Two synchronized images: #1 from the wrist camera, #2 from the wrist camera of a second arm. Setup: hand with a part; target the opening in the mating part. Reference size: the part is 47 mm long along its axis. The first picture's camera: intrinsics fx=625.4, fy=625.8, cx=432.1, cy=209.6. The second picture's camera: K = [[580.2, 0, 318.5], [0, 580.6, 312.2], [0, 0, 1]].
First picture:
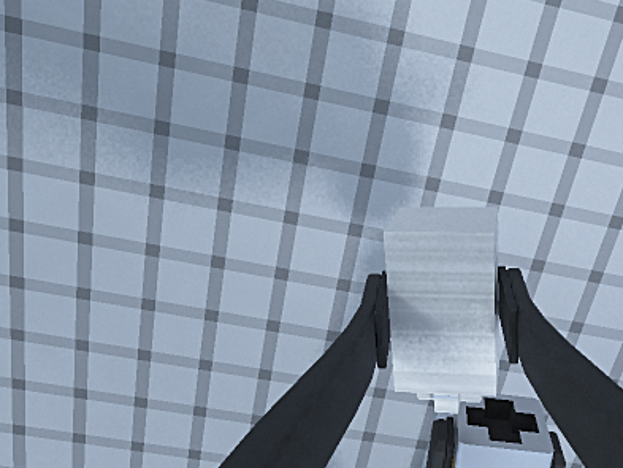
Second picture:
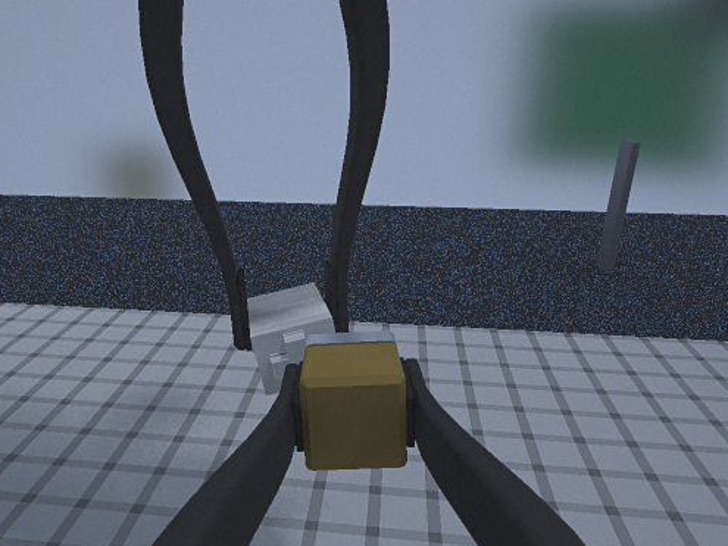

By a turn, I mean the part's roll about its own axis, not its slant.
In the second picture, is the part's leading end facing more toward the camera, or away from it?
toward

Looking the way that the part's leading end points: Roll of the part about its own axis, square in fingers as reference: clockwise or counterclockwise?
clockwise

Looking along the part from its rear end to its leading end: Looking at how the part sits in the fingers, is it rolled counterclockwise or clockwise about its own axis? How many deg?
clockwise, 8.4 deg

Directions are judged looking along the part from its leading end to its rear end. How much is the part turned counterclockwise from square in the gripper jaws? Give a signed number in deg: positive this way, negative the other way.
8.4
